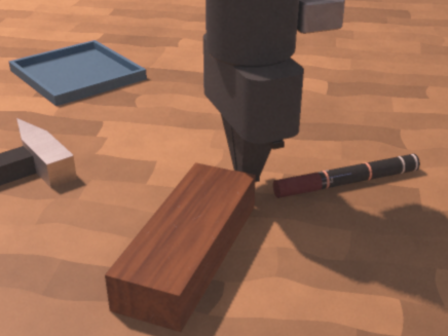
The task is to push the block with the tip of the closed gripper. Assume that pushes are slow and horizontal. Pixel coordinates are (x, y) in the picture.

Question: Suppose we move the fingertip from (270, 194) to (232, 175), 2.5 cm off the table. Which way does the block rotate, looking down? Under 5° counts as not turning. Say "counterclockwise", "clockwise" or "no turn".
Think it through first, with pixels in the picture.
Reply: In the picture, it goes mostly left.
The center of mass is at (189, 236). Projected to the push's height, it's at (188, 227).
The push's line passes above the center of mass.
Pushing left, above the center of mass, turns it counterclockwise.
Answer: counterclockwise
